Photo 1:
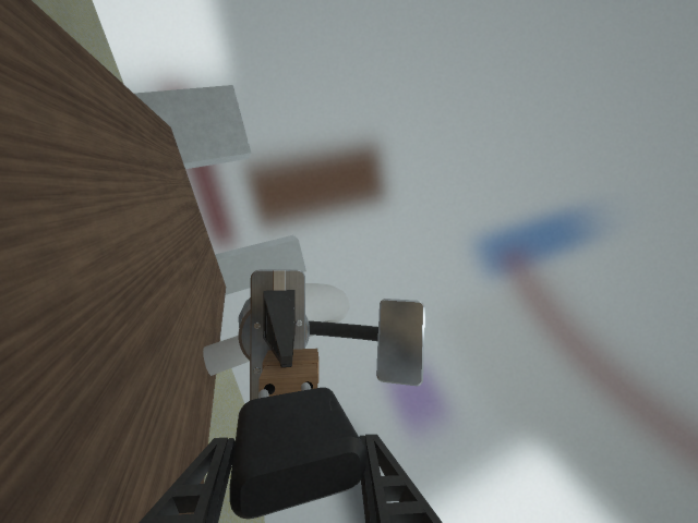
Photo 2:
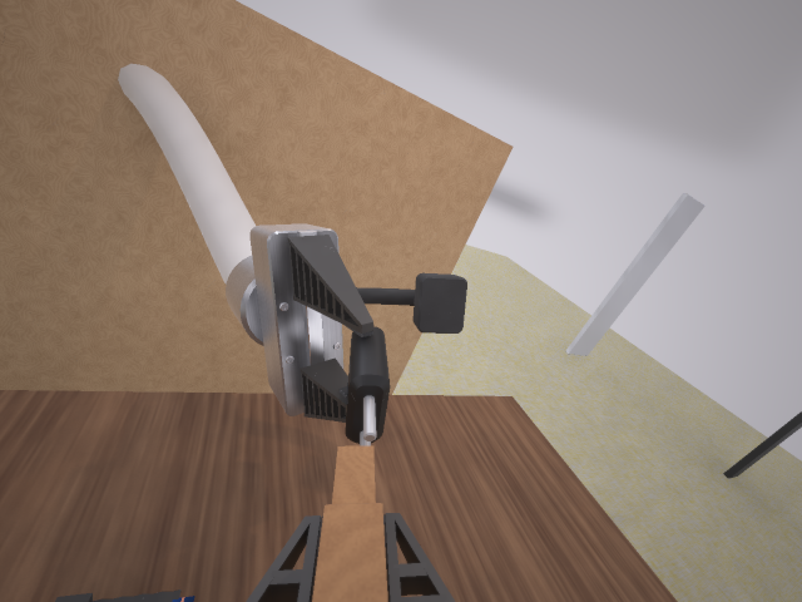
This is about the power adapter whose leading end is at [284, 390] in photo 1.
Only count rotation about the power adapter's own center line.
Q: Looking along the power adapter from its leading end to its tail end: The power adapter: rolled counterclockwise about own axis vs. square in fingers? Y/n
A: no
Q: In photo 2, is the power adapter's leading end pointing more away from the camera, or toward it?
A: toward
